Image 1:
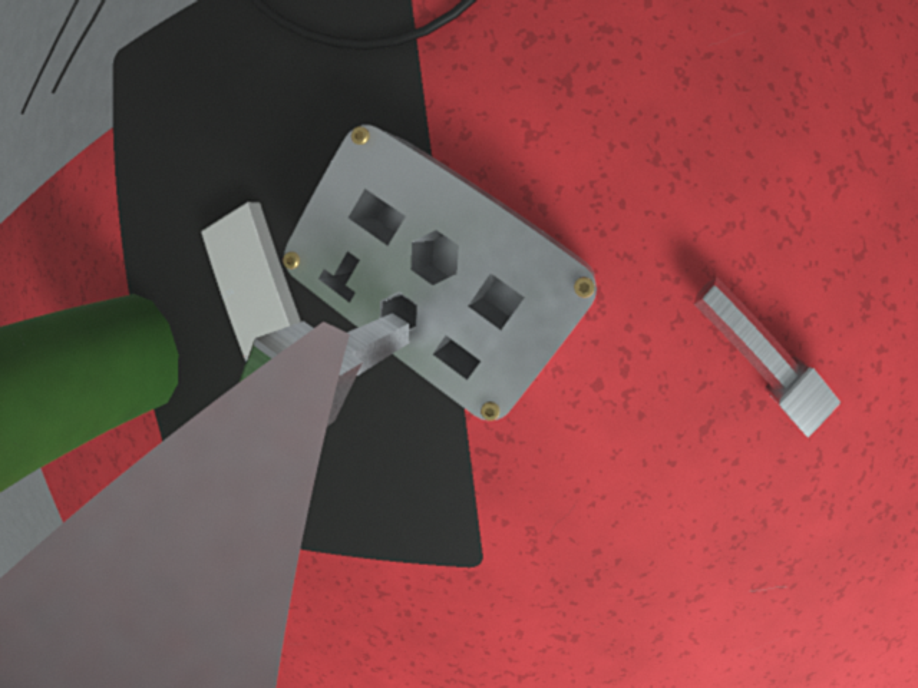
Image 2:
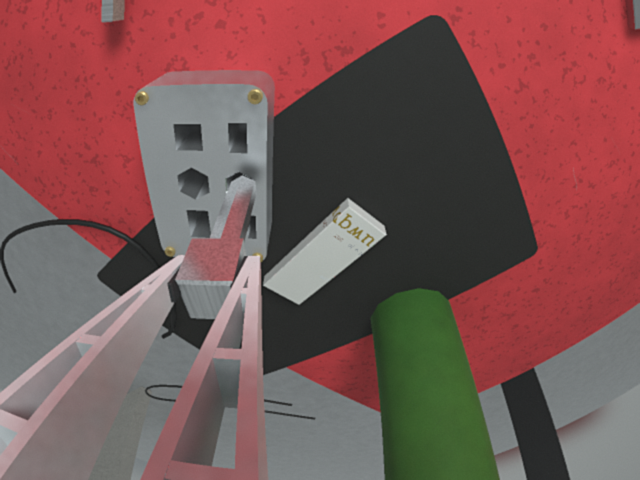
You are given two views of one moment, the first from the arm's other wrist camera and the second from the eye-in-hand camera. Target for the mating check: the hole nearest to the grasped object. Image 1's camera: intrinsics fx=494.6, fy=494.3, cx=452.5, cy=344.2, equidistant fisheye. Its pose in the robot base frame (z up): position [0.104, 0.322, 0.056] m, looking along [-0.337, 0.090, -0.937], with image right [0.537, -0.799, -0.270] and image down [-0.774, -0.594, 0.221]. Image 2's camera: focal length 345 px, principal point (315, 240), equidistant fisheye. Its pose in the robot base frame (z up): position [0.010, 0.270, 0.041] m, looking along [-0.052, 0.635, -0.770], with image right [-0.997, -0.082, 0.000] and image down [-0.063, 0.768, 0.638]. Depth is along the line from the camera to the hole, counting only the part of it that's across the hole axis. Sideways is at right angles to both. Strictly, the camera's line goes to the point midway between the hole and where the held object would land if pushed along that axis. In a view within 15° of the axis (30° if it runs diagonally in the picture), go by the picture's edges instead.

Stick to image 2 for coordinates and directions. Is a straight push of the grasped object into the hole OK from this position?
No. Roll the grasped object 5° clockwise, as seen from its back end. Shift the grasped object 0.24 cm left and 0.47 cm farther from the camera. Then slide it straight in.

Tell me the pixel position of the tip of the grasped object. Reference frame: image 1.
(393, 332)

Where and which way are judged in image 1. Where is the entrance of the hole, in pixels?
(398, 314)

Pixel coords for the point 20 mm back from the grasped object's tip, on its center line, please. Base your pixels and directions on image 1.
(369, 345)

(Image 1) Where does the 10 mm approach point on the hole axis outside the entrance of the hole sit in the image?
(387, 319)

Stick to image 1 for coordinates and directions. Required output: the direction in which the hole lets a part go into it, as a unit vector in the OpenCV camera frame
[0.27, -0.22, 0.94]

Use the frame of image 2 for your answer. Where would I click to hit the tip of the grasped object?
(244, 187)

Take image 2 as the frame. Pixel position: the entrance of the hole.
(239, 185)

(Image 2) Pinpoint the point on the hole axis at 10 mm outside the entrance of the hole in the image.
(235, 196)

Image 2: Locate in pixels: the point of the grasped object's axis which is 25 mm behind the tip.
(234, 217)

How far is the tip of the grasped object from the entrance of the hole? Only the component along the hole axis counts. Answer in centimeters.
0.73 cm

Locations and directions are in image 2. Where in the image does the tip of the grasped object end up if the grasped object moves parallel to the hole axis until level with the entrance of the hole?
(246, 179)

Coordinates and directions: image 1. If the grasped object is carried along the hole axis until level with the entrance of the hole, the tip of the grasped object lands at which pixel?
(401, 328)

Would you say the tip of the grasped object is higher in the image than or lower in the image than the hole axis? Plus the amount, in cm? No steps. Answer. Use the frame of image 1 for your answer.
0.51 cm lower

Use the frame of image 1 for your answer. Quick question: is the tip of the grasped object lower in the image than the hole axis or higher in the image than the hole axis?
lower
